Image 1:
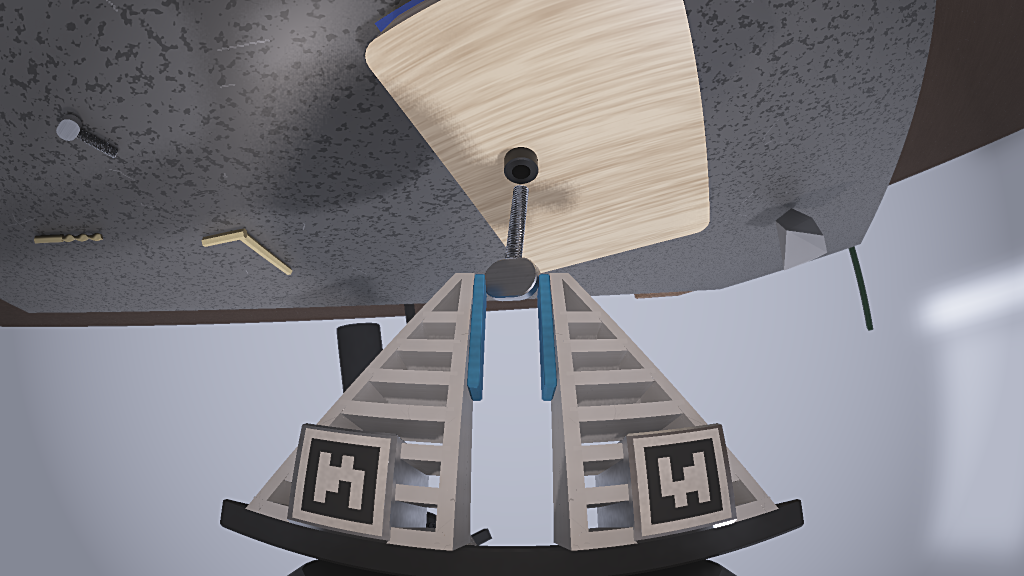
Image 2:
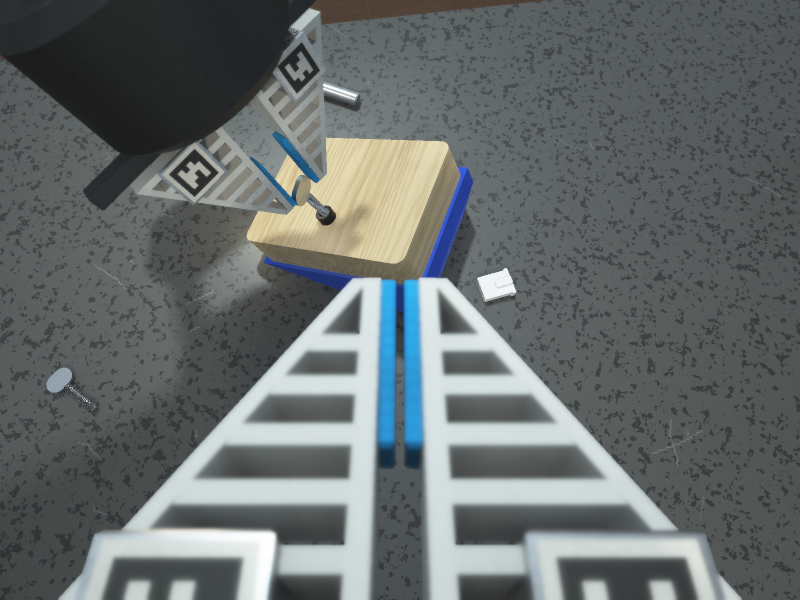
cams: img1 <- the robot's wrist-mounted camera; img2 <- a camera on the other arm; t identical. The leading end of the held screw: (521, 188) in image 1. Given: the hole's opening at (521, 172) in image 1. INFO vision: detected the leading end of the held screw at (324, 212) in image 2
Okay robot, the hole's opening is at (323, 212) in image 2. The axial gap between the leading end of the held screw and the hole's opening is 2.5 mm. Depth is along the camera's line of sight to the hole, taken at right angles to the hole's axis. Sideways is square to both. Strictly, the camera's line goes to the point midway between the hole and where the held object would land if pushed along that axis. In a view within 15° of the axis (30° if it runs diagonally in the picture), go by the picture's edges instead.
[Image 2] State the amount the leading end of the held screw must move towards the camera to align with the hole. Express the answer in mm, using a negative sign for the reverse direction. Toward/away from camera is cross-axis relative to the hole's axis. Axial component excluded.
-3.5
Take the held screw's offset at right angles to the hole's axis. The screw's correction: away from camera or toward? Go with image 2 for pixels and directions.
Away from the camera.
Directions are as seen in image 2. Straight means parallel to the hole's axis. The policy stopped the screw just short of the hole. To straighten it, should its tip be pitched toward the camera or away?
Its tip should be pitched toward the camera.
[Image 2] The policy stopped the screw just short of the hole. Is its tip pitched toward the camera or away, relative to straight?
Its tip is pitched away from the camera.
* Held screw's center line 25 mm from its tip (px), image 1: (510, 280)
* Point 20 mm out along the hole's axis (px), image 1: (522, 230)
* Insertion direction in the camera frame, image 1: [0.00, -0.83, 0.55]
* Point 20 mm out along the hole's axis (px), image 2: (301, 186)
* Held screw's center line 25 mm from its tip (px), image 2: (300, 190)
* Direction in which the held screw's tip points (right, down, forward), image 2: [0.28, 0.23, 0.93]
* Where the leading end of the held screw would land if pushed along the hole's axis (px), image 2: (327, 215)
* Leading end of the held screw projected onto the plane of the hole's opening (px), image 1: (521, 182)
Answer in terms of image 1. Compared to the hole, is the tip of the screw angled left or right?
Right.
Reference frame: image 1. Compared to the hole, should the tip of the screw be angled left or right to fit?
Left.
